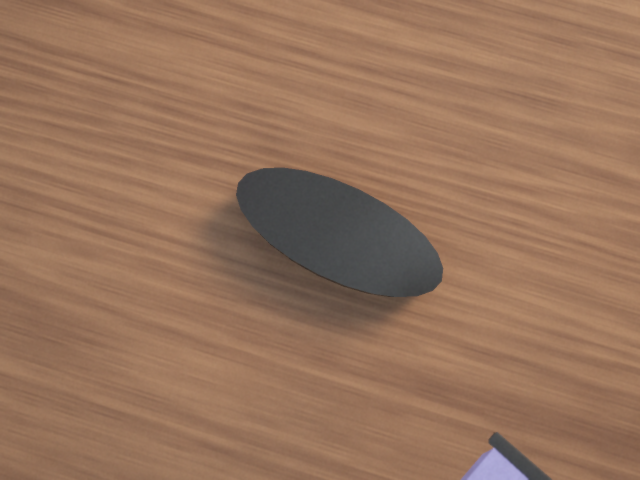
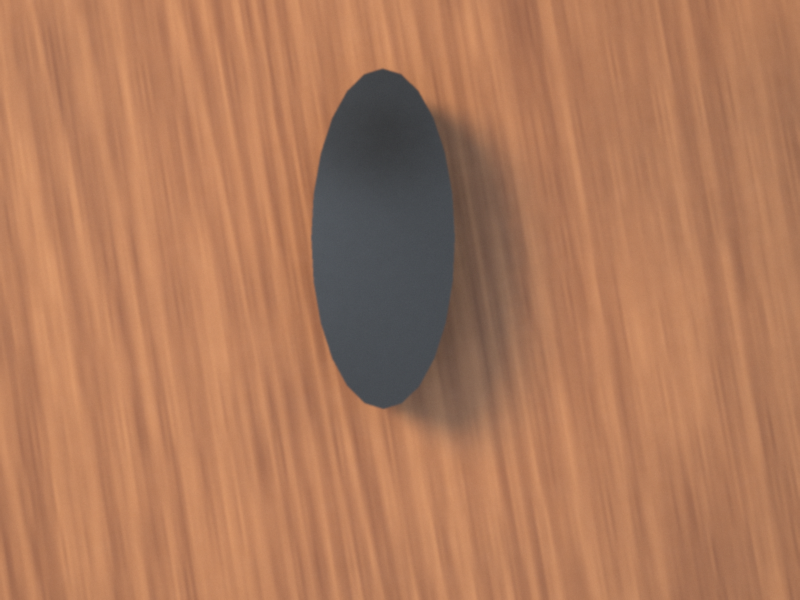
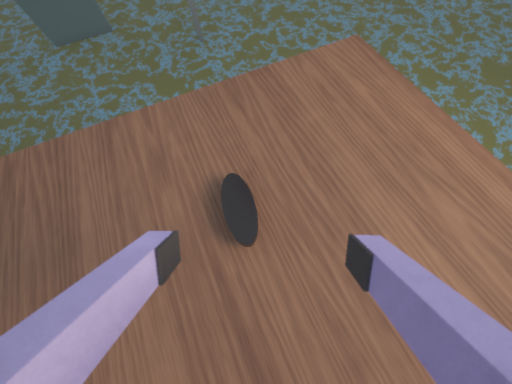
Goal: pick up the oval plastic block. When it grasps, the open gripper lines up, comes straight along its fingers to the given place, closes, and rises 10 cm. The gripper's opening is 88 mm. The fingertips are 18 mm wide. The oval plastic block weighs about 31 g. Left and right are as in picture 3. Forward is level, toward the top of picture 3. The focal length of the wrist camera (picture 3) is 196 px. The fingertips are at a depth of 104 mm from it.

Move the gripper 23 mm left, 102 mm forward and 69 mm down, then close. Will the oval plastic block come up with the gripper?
No

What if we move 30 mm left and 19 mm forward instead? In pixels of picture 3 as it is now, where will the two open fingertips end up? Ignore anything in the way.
[134, 212] and [287, 214]

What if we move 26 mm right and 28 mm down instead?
[235, 251] and [370, 254]

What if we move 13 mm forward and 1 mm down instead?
[184, 221] and [341, 224]

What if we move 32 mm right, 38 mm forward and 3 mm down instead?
[242, 182] and [386, 184]

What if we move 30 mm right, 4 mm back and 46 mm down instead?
[243, 258] and [363, 261]

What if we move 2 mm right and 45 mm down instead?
[205, 253] and [324, 256]

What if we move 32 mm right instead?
[239, 244] and [408, 248]

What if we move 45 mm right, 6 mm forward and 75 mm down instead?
[262, 249] and [362, 252]
